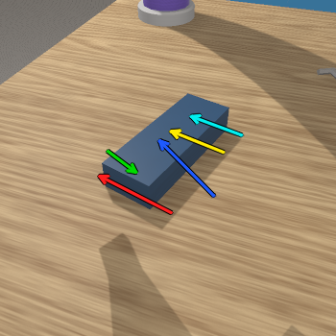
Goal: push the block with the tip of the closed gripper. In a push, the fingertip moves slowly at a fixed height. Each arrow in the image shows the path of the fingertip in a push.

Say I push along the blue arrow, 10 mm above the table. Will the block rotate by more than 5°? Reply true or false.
true
